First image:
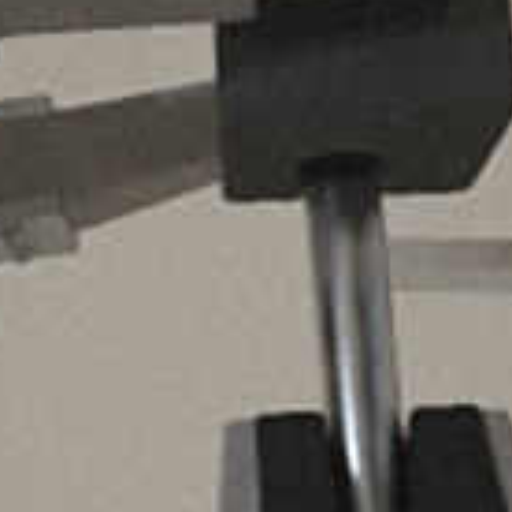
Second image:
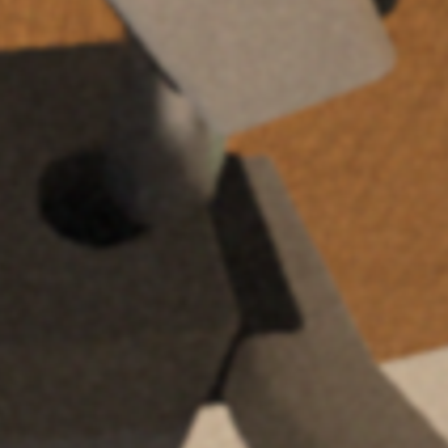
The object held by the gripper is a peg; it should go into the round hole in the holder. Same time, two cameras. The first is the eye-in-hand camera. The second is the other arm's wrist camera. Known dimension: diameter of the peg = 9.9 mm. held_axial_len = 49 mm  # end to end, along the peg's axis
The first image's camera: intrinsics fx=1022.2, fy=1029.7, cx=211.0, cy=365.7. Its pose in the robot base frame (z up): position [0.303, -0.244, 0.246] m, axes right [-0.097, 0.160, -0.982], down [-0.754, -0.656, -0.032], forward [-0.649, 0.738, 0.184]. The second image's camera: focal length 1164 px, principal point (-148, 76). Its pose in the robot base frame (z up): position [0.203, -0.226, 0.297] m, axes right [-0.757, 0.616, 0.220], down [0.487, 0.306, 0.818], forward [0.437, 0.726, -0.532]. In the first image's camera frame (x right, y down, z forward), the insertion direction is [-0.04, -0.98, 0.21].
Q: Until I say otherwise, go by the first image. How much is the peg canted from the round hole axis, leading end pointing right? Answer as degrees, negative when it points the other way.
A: -1

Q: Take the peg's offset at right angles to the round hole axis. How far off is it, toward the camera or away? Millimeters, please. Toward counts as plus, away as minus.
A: -6 mm

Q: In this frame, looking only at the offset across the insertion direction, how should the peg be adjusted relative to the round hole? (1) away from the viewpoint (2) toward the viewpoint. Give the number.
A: 2

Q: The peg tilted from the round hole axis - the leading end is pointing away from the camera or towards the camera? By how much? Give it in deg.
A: 2° away

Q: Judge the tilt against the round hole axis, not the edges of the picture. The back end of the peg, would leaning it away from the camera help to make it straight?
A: Yes

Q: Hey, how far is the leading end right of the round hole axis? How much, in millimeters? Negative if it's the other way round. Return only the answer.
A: 0
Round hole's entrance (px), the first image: (340, 171)
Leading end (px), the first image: (342, 191)
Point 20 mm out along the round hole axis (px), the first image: (352, 329)
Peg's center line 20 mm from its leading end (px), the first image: (355, 341)
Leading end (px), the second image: (157, 179)
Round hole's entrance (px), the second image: (95, 193)
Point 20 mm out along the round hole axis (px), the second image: (123, 51)
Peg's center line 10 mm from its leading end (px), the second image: (171, 112)
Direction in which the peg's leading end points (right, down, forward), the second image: [0.09, 0.63, 0.77]
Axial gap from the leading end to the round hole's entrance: 0 mm
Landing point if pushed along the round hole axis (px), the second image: (157, 181)
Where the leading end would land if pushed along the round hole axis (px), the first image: (341, 189)

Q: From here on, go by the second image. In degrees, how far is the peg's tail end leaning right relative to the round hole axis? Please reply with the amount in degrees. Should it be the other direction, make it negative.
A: -2
